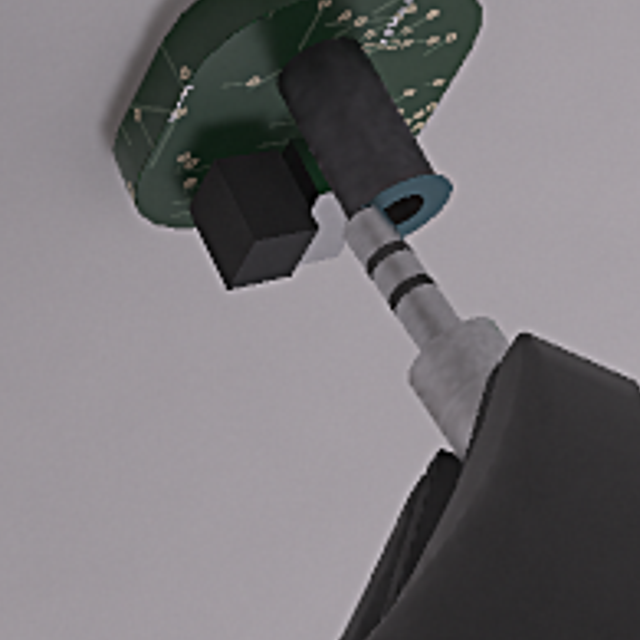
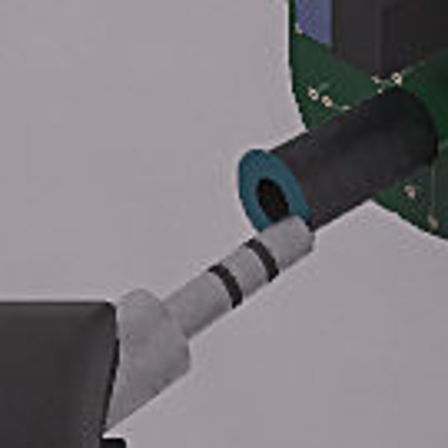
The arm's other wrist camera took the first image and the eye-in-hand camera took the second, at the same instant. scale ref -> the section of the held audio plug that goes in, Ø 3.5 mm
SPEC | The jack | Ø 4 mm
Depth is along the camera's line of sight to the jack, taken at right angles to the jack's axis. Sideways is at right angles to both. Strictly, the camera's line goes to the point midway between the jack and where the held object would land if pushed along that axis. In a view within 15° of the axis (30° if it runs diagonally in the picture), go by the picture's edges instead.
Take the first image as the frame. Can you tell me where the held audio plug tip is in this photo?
[360, 218]
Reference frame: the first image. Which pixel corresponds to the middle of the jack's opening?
[400, 211]
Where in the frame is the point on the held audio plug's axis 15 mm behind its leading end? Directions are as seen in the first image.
[459, 363]
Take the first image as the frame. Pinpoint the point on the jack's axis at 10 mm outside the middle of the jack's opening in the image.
[457, 314]
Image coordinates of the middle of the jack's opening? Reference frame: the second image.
[273, 201]
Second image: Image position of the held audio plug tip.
[303, 229]
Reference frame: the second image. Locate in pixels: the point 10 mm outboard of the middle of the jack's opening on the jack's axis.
[171, 256]
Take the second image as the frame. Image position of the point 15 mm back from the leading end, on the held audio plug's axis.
[148, 339]
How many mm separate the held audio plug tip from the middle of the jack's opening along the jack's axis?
0.3 mm
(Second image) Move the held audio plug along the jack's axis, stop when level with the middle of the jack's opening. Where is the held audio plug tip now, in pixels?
[306, 228]
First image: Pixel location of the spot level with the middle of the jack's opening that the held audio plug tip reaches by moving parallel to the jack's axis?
[358, 215]
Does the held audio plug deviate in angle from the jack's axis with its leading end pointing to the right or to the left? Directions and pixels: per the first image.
left
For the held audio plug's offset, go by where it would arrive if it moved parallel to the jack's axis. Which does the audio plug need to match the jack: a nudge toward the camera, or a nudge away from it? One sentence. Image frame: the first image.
It needs a nudge away from the camera.
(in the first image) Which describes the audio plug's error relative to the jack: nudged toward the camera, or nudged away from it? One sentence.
It's nudged toward the camera.
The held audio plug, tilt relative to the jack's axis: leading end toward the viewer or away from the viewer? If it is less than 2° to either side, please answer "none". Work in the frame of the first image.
away
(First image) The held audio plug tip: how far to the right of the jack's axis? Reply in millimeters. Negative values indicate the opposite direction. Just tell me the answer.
-2.8
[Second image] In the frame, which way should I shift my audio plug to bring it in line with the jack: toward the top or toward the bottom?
top
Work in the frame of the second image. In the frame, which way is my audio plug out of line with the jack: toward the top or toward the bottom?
bottom
